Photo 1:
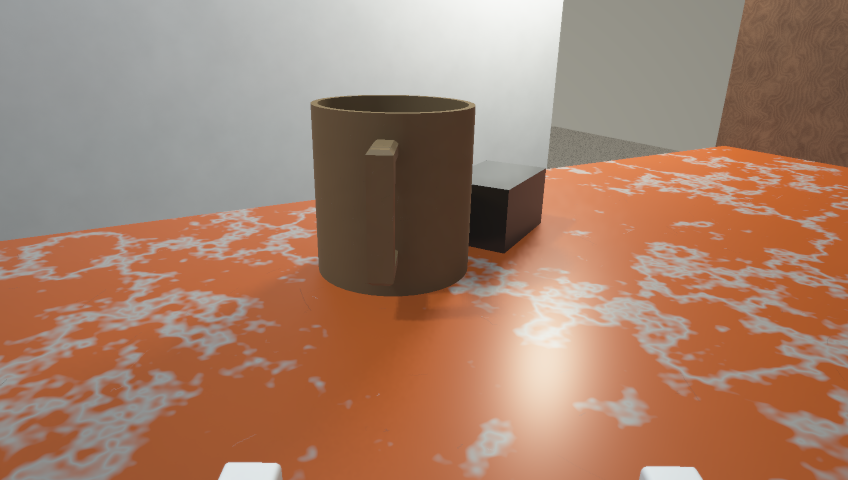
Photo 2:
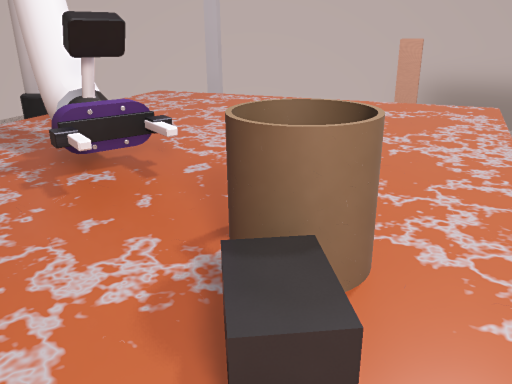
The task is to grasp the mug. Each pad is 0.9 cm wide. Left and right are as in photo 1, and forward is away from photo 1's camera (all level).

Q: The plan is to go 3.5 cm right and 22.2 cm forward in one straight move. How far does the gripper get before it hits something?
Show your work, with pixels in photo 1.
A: Path of the gripper's tip: [460, 476] to [495, 194]
Height above the table: 4.1 cm to 4.1 cm
After 14.2 cm, a finger hits the mug at [393, 247].
Answer: About 14.2 cm
